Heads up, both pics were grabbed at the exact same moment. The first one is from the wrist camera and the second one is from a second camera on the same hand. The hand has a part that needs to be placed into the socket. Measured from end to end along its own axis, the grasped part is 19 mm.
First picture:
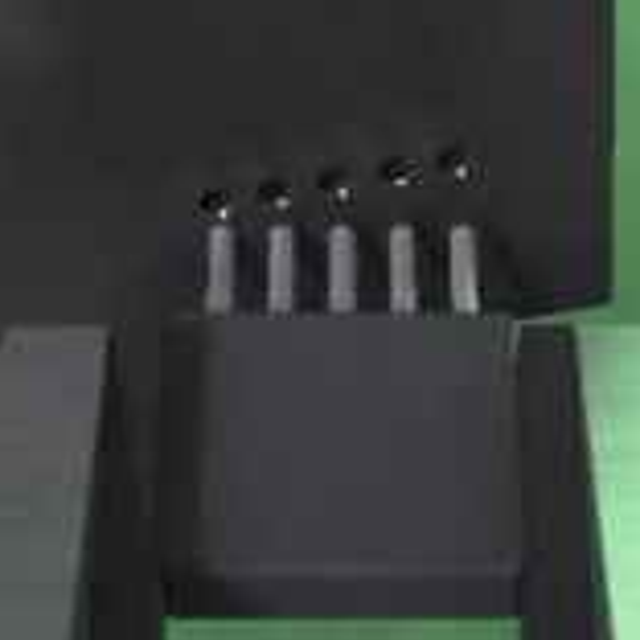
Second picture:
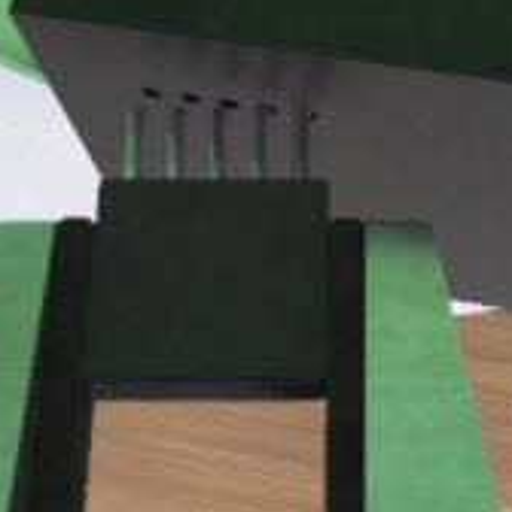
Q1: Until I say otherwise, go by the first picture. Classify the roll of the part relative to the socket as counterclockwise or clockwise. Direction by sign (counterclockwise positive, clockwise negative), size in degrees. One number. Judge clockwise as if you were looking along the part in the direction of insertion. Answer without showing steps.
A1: -4
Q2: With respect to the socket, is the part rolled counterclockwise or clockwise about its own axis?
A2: clockwise
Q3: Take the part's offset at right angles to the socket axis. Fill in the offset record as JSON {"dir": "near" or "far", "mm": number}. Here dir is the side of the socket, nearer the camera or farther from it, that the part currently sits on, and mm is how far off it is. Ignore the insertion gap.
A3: {"dir": "far", "mm": 1.8}
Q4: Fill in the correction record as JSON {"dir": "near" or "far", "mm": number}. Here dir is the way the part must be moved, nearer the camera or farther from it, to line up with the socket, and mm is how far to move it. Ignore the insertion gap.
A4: {"dir": "near", "mm": 1.8}
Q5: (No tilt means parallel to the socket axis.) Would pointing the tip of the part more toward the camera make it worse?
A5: Yes
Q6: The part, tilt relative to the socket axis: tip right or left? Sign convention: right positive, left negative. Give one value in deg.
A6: 12
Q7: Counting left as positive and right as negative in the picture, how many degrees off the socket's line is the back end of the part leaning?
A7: 12°
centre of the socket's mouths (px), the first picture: (334, 182)
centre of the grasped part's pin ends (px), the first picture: (342, 233)
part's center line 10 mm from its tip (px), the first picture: (342, 420)
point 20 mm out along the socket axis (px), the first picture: (430, 523)
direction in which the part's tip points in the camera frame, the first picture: [0.00, -0.83, 0.56]
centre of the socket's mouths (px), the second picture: (227, 104)
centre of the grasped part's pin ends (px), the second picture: (220, 109)
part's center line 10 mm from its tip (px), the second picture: (212, 255)
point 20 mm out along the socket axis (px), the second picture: (155, 412)
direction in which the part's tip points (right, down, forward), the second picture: [-0.01, -0.84, 0.54]
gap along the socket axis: 1.2 mm
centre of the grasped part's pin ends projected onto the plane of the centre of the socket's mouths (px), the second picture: (224, 92)
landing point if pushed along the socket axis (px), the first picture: (337, 216)
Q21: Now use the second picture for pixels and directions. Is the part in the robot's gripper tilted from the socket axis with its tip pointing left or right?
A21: left
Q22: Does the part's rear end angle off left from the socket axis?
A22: no
